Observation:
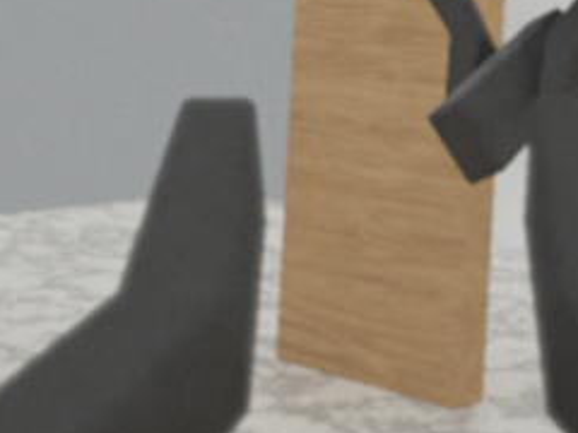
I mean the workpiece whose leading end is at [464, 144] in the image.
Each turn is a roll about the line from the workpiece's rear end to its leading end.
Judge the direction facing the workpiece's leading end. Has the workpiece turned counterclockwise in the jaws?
yes
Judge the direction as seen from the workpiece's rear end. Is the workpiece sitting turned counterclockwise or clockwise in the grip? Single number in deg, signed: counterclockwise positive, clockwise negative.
-26
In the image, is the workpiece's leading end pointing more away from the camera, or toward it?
toward
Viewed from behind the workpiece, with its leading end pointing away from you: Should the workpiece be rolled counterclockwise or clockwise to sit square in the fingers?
counterclockwise
